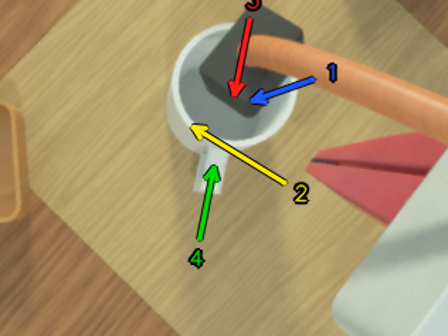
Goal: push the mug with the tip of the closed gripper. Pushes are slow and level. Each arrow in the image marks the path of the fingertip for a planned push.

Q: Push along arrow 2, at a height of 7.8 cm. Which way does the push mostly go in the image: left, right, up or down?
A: left

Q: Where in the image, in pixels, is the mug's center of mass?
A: (221, 107)

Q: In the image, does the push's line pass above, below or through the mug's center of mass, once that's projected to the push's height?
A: Below it

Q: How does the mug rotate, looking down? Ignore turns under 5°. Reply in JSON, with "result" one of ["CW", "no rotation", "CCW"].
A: {"result": "CW"}
